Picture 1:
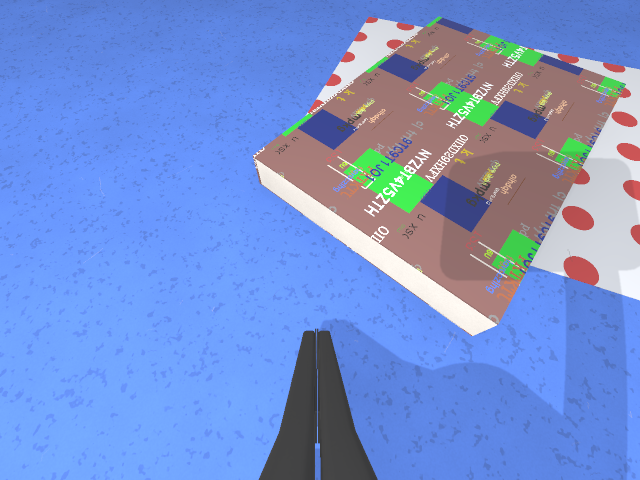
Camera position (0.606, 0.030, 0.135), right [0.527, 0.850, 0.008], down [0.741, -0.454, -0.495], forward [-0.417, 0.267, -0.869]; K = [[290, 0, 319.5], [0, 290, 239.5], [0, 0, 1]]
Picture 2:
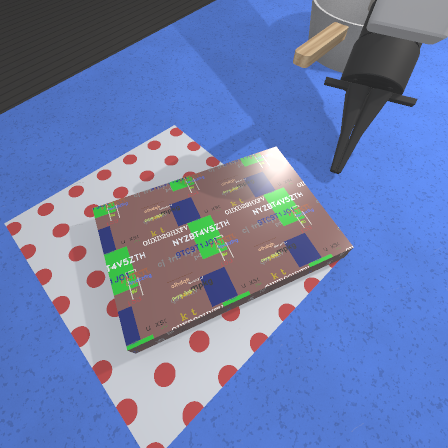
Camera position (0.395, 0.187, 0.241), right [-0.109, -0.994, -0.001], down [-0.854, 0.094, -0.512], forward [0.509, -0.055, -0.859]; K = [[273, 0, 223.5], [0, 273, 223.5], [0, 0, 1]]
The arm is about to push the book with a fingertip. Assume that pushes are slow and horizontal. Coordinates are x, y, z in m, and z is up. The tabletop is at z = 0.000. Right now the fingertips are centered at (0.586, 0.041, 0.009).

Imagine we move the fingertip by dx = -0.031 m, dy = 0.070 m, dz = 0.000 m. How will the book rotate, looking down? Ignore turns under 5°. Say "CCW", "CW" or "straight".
straight

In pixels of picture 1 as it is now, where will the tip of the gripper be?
(398, 216)

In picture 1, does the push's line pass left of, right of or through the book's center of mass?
Through it
